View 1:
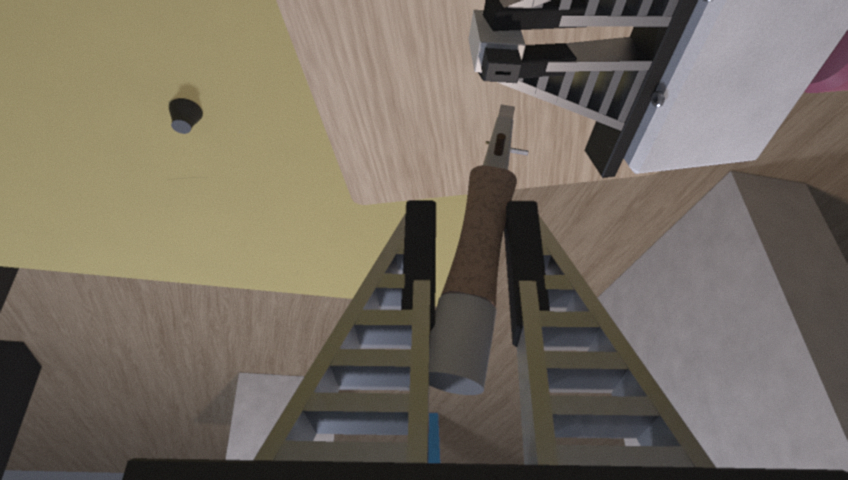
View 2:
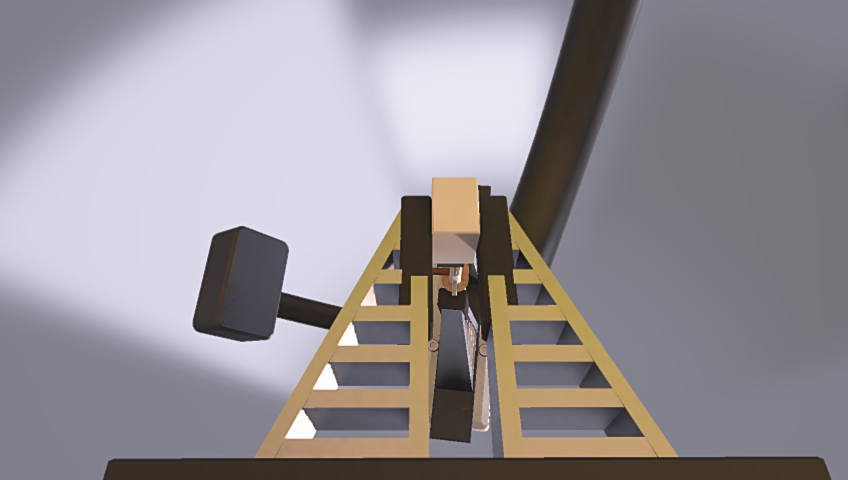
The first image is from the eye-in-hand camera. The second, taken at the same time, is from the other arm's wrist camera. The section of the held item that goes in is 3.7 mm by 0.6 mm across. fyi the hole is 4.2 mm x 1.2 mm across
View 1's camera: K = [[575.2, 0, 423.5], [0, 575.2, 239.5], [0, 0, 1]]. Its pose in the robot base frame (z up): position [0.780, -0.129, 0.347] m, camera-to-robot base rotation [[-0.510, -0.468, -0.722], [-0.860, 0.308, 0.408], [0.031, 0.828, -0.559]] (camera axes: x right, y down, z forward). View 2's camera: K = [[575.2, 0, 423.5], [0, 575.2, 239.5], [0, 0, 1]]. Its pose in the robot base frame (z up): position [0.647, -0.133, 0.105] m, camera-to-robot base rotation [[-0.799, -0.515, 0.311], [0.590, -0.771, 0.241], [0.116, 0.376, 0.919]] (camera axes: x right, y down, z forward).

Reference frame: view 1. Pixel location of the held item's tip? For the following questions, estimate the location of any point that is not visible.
[507, 106]

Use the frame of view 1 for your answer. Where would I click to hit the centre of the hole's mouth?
[503, 73]

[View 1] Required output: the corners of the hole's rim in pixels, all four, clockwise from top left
[495, 70], [511, 71], [510, 75], [494, 74]

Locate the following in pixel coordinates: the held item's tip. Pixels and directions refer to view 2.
[455, 266]

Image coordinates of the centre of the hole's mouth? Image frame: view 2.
[449, 249]

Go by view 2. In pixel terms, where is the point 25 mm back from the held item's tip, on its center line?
[455, 273]

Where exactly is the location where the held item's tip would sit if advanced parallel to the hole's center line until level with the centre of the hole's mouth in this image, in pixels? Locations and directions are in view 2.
[457, 249]

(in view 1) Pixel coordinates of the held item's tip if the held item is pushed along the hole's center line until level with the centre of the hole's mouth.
[501, 79]

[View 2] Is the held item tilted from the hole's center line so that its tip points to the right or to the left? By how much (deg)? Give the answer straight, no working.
1° left

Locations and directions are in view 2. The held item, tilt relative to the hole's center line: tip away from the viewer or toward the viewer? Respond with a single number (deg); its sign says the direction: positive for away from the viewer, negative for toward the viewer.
-15

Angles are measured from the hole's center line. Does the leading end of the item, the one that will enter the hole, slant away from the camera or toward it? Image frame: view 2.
toward

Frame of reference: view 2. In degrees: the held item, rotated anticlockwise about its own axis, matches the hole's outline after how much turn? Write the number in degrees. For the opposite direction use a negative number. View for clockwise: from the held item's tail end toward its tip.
-3

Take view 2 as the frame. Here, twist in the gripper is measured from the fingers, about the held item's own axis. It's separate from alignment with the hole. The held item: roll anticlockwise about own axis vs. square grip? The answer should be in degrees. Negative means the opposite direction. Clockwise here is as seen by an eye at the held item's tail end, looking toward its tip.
-3
